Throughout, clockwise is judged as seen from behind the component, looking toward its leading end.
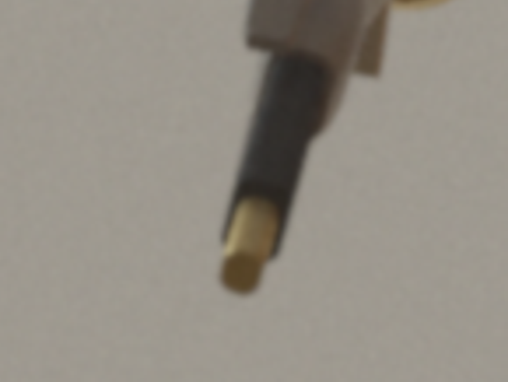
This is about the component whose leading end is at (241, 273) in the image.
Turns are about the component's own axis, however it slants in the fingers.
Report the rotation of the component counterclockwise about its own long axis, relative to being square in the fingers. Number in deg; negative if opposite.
8
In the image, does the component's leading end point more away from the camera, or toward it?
Toward
